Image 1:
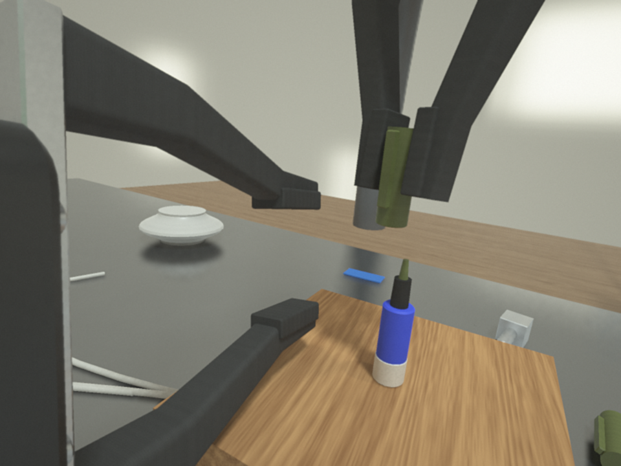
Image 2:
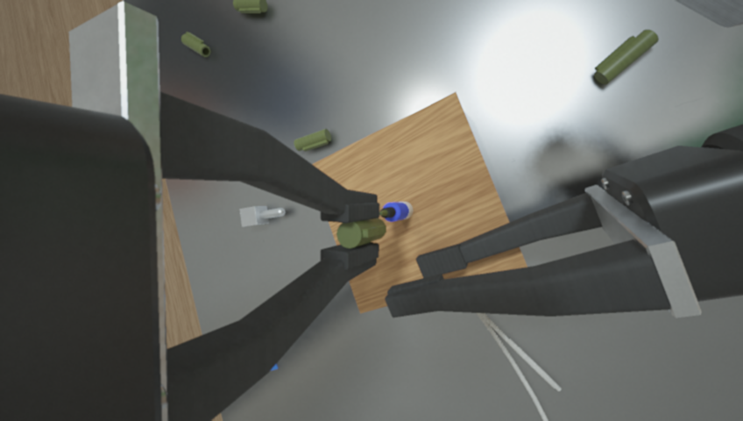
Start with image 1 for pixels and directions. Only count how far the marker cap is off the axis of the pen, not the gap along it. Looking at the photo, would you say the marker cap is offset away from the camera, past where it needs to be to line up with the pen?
Yes
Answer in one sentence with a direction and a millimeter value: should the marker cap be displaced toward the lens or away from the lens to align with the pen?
It should be displaced 2.9 mm toward the lens.
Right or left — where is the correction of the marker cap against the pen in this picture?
Right
